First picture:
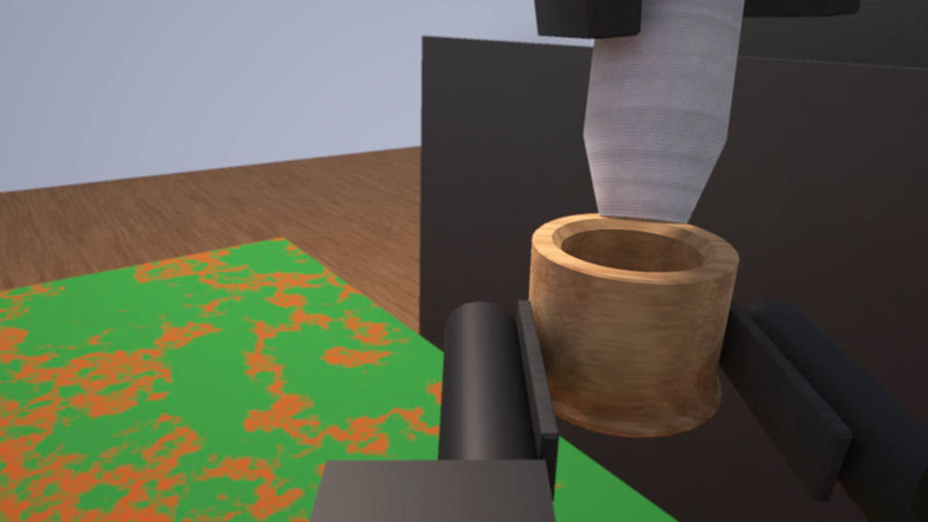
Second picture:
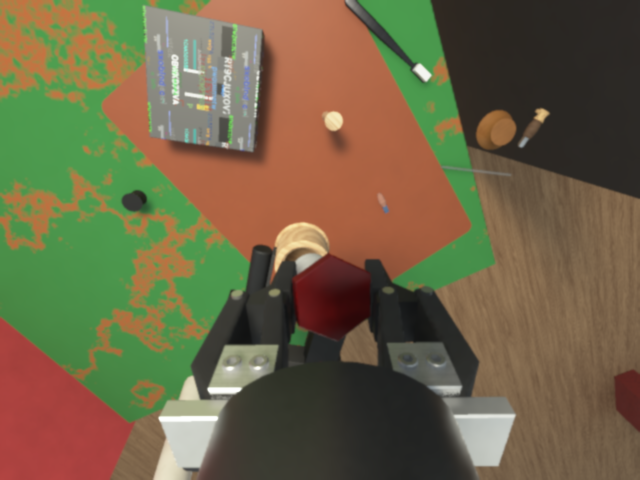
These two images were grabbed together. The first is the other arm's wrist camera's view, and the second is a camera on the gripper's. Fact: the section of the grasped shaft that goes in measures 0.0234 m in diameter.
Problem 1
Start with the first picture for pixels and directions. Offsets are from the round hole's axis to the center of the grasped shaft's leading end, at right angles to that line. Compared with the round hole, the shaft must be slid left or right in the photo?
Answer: Left

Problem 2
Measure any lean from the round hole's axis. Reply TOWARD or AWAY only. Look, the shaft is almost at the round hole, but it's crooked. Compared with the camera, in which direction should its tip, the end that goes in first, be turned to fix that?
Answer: AWAY

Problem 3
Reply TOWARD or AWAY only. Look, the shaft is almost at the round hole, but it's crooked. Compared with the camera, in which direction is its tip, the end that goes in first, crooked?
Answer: TOWARD

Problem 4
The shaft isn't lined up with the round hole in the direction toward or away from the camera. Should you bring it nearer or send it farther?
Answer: Nearer
